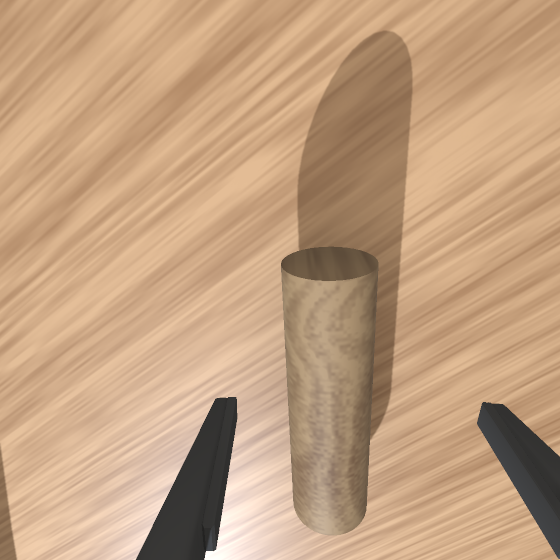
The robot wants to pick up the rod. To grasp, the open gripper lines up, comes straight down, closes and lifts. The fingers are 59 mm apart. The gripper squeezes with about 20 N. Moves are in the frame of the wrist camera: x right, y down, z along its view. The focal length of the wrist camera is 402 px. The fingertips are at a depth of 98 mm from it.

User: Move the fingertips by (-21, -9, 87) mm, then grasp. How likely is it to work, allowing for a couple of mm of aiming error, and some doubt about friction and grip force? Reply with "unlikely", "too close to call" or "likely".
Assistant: unlikely

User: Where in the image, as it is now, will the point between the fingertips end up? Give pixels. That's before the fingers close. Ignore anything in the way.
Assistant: (275, 329)

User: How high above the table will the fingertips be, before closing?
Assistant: 17 mm

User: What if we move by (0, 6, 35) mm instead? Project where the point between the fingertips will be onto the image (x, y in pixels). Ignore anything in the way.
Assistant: (337, 393)

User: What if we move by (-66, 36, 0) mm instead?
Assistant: (89, 555)

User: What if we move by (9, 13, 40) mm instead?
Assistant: (360, 410)
